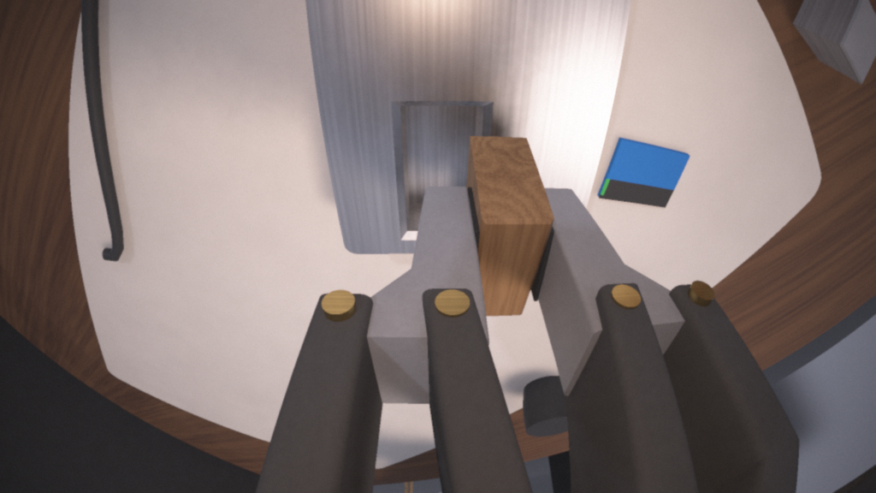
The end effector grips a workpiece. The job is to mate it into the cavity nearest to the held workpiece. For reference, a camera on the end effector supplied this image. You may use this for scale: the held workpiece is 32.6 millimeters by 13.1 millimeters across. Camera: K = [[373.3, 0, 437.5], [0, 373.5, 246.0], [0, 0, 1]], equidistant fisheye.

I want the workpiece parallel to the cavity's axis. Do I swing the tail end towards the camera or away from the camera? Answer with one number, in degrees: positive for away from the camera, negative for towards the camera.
-7
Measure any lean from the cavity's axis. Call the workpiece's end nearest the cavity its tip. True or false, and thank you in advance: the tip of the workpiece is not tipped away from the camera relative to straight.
True
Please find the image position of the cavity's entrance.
(441, 178)
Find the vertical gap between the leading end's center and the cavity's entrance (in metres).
0.0076 m
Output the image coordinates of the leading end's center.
(491, 189)
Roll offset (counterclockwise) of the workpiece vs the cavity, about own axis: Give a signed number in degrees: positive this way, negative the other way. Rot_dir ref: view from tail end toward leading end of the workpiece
0
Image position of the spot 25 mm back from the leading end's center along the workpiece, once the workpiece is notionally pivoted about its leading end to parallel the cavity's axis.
(506, 257)
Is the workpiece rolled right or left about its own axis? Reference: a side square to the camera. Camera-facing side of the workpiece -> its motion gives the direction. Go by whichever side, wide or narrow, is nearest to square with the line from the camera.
Right
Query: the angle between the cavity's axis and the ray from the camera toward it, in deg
31 degrees
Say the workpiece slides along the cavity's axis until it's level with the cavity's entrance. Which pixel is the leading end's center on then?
(487, 174)
